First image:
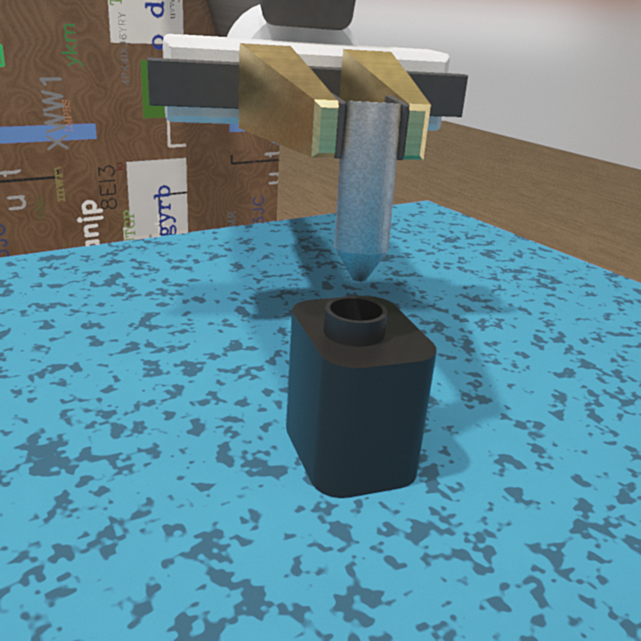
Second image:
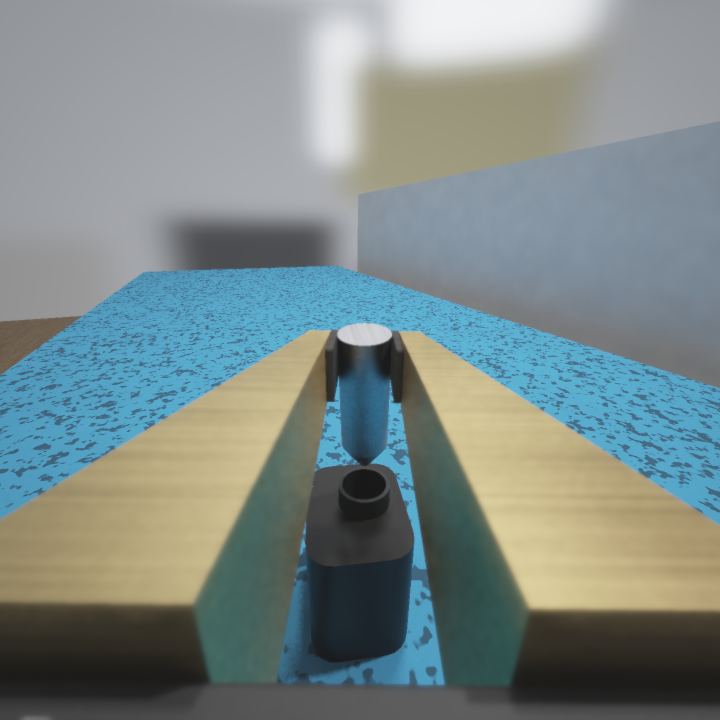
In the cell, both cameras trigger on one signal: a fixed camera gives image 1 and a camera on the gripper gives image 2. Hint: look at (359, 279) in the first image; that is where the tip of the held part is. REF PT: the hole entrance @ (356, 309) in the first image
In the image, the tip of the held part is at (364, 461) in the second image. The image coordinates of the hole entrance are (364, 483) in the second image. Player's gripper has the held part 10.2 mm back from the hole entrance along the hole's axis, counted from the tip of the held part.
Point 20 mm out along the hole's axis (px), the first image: (362, 250)
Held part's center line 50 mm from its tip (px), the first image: (371, 113)
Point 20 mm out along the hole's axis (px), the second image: (364, 439)
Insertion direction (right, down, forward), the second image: [-0.01, 0.94, 0.35]
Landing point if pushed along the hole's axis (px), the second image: (364, 483)
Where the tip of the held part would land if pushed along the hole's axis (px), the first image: (356, 309)

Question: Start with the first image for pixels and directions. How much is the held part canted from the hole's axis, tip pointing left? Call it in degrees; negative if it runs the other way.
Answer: -1

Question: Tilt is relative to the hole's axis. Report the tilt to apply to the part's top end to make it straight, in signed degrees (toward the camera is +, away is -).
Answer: +7°

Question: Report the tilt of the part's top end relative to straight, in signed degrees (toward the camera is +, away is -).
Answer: -7°
